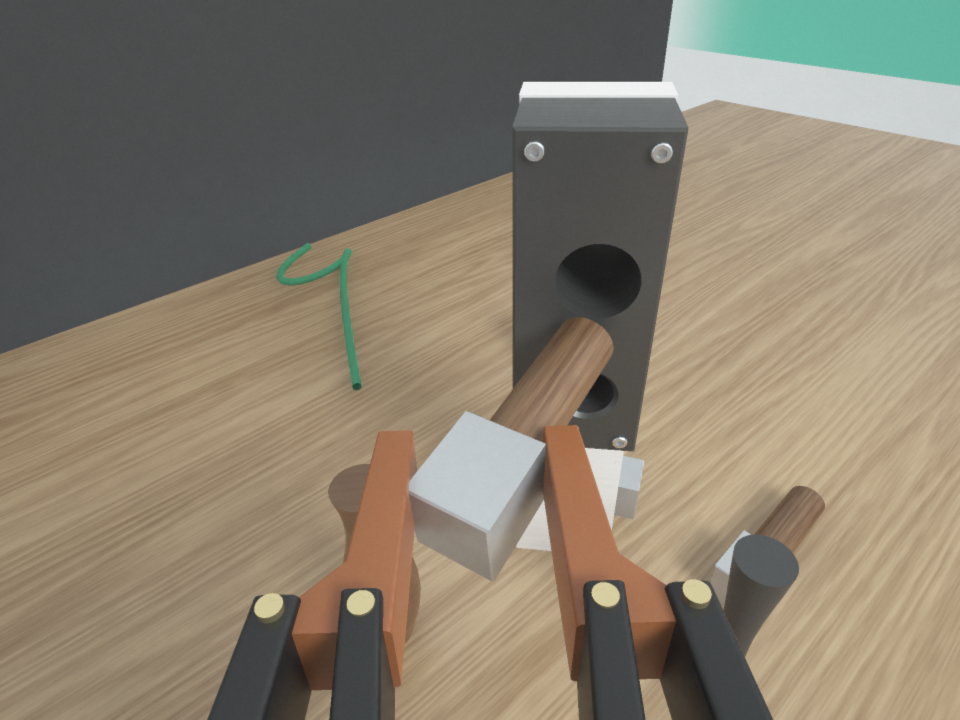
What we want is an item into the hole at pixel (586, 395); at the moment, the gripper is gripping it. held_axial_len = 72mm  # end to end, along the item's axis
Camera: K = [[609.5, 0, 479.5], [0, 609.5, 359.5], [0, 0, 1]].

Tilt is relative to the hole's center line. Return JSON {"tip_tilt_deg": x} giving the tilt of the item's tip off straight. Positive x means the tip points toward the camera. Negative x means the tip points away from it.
{"tip_tilt_deg": 5}
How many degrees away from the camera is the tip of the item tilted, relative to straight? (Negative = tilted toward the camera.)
-5°
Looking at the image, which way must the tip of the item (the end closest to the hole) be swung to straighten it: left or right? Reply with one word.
left
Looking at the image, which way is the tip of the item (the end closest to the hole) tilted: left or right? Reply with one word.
right
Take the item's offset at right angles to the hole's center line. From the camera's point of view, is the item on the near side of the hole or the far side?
The near side.
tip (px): (585, 341)
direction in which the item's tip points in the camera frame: [0.52, -0.61, 0.60]
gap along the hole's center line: 5.4 mm
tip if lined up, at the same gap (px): (586, 406)
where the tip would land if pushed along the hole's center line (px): (585, 330)
